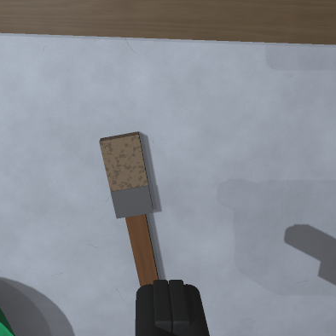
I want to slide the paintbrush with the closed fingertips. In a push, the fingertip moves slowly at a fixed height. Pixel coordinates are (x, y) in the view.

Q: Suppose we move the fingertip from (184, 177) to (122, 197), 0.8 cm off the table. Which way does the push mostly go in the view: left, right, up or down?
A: left

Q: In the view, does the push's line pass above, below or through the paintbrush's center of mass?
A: Above it

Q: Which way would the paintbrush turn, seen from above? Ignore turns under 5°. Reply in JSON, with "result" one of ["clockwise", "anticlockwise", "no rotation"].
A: {"result": "anticlockwise"}
